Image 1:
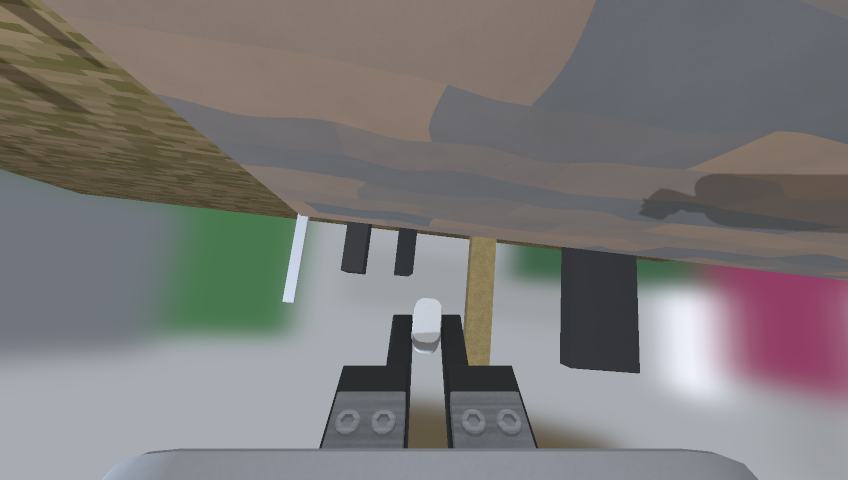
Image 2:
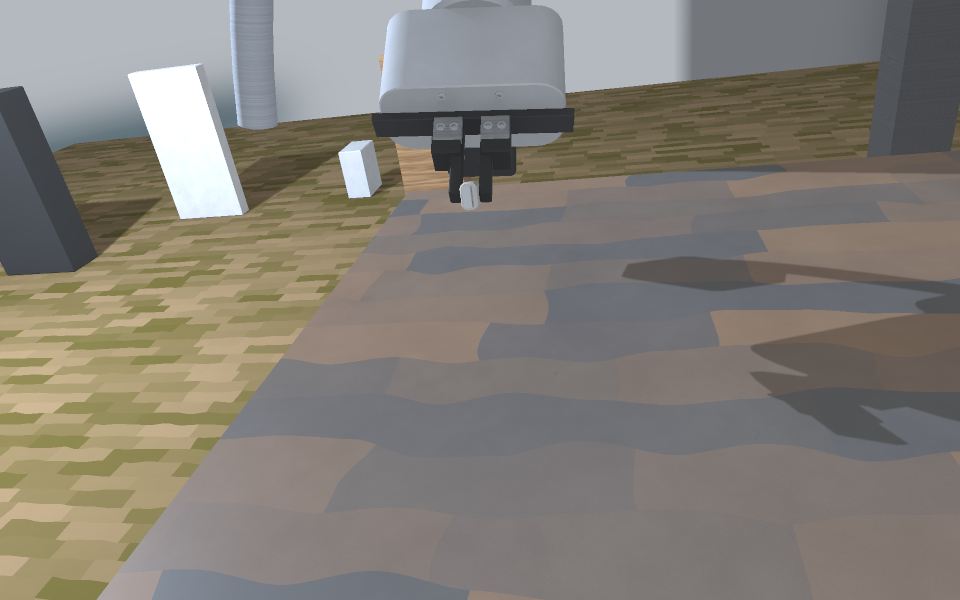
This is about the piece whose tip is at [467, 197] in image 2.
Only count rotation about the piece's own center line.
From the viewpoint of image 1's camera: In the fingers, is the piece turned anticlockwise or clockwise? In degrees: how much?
clockwise, 6 deg
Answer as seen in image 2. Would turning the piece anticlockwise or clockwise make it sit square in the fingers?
clockwise
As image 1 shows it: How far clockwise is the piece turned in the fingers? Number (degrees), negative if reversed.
6
